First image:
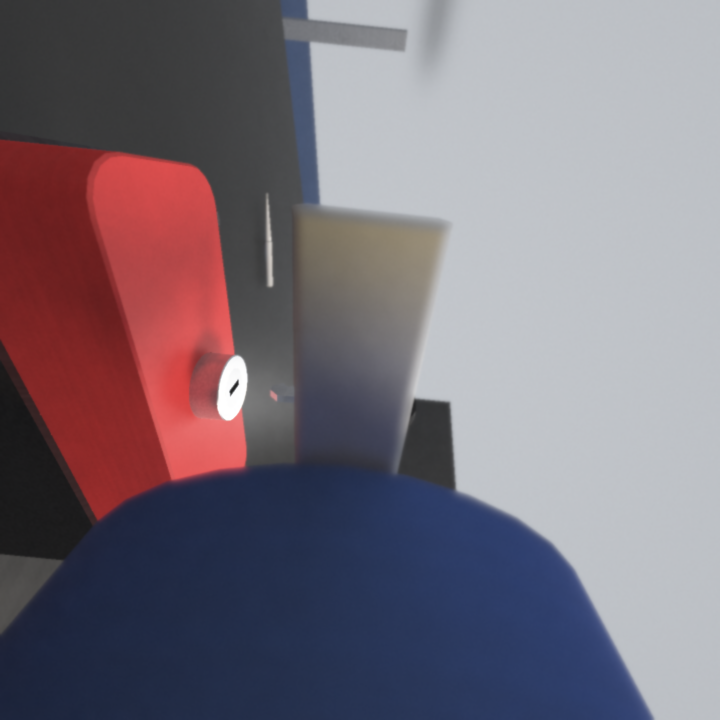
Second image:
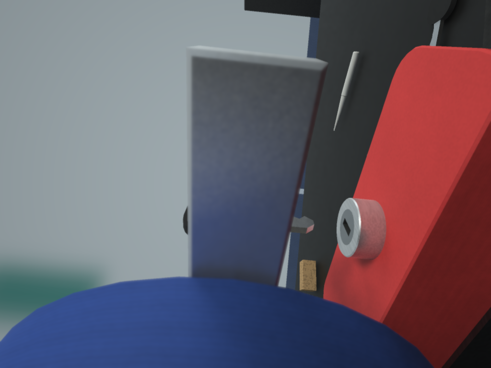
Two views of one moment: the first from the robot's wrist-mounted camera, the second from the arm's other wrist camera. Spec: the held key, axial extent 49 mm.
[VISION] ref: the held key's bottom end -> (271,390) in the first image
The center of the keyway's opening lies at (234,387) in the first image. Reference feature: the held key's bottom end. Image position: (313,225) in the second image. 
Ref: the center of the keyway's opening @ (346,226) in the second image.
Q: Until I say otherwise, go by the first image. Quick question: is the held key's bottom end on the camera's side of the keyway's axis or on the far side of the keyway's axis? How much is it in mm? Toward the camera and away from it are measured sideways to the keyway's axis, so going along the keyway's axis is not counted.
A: Camera's side, 0.6 mm

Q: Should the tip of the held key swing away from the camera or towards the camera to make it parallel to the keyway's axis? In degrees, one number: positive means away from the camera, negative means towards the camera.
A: 0

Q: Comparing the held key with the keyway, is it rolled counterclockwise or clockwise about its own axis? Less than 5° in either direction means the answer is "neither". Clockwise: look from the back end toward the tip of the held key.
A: neither
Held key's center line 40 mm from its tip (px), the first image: (387,401)
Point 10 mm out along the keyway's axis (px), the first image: (263,390)
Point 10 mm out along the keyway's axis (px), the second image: (320,224)
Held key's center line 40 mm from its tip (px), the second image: (209,215)
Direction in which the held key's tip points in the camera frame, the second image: [1.00, 0.09, 0.00]
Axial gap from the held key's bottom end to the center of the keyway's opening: 13.0 mm
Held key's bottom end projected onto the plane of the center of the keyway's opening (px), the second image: (346,228)
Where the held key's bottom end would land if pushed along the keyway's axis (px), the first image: (233,387)
